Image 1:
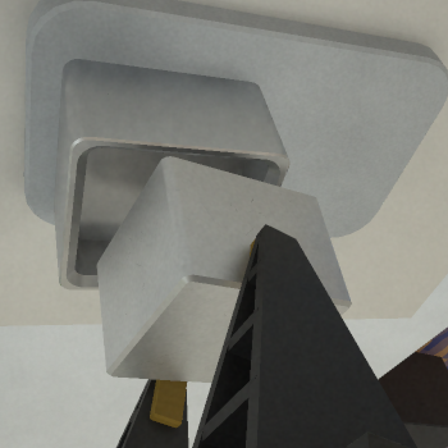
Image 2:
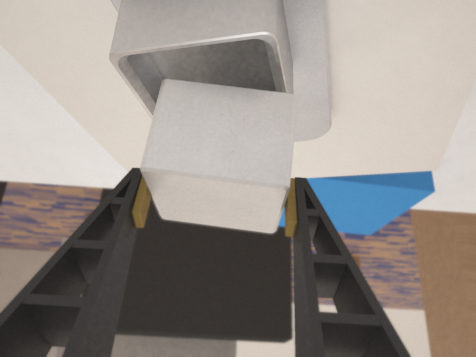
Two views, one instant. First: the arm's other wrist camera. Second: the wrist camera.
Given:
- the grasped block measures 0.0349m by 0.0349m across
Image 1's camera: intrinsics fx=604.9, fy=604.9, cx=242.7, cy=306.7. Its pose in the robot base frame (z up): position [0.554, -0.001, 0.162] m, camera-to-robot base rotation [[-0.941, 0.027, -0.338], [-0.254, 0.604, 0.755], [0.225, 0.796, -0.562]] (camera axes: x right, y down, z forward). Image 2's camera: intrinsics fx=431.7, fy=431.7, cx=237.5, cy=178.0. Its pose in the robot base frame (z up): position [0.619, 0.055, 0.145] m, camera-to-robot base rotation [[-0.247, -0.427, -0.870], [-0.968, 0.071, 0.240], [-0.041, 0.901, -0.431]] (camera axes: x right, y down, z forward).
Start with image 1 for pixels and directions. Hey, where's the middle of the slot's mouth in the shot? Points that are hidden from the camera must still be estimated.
(169, 228)

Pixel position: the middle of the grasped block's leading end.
(204, 231)

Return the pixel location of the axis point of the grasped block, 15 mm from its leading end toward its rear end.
(216, 291)

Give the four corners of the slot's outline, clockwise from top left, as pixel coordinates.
(89, 153), (274, 168), (227, 282), (74, 281)

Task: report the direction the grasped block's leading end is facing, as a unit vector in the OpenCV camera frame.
[-0.19, -0.85, 0.49]

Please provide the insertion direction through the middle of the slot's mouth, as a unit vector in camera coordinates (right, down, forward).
[-0.23, -0.80, 0.56]

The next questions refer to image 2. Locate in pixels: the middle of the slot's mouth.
(210, 97)

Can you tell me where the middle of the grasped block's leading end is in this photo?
(229, 121)

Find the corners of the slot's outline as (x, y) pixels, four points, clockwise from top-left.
(122, 61), (263, 43), (283, 126), (172, 135)

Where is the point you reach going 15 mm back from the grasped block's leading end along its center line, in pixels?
(222, 167)

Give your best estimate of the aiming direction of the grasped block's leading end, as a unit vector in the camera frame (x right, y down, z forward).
[0.13, -0.90, 0.41]

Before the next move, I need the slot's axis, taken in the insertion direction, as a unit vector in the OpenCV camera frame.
[0.04, -0.90, 0.43]

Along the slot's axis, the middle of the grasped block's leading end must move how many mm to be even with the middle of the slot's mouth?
4.8 mm

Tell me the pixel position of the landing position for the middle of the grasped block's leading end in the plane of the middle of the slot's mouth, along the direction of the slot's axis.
(230, 107)

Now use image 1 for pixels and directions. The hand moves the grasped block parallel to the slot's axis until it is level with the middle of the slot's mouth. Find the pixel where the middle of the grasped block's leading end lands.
(200, 214)

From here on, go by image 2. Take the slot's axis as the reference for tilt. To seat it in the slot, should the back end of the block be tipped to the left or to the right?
right

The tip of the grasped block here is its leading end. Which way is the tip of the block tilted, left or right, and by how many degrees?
Right, 5 degrees

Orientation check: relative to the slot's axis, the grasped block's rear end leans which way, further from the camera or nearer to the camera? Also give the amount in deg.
1° further

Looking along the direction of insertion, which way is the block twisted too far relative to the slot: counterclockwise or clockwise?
clockwise

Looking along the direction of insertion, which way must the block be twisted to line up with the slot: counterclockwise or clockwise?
counterclockwise

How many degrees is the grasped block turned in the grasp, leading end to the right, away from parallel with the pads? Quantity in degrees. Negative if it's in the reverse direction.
4

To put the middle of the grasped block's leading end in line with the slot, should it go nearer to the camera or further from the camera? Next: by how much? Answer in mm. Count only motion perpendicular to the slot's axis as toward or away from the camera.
4.4 mm nearer

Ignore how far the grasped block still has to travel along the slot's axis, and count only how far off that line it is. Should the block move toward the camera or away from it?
toward

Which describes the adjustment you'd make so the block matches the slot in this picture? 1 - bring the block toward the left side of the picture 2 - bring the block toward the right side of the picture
1
